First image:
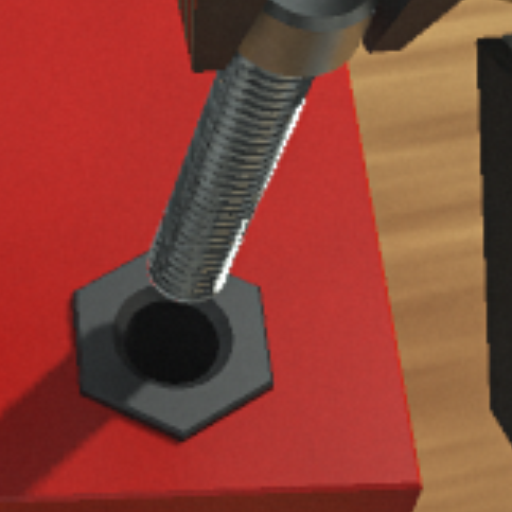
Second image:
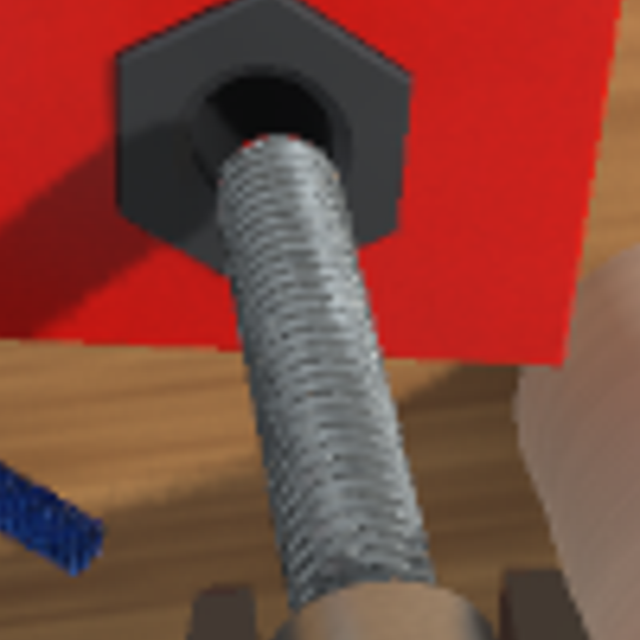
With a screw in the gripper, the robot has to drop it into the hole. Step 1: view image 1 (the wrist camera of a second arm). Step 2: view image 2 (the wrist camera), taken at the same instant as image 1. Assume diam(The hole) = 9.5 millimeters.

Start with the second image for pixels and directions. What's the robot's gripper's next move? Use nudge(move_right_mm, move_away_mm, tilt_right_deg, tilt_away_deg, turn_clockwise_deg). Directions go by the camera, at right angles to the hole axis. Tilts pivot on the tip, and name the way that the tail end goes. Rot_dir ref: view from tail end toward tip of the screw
nudge(-0.7, 2.0, -4, -4, 0)
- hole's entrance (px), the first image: (172, 335)
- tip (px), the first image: (185, 269)
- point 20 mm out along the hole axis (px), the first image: (197, 226)
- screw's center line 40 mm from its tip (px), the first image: (278, 42)
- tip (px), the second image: (276, 189)
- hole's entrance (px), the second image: (263, 151)
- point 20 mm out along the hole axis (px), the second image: (276, 311)
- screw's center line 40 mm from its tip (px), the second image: (367, 617)
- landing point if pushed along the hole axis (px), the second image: (270, 122)
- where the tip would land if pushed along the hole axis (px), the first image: (174, 317)
